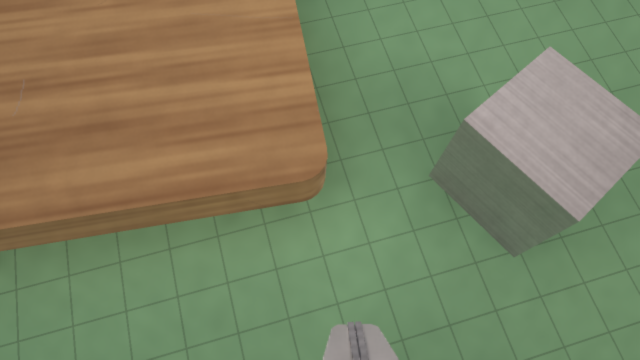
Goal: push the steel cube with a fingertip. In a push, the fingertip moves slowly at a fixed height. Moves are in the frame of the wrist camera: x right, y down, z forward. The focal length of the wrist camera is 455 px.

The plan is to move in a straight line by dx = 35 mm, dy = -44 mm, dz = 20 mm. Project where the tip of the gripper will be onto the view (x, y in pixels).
(488, 131)

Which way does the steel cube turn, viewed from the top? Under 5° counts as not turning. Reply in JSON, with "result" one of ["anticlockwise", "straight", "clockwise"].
{"result": "clockwise"}
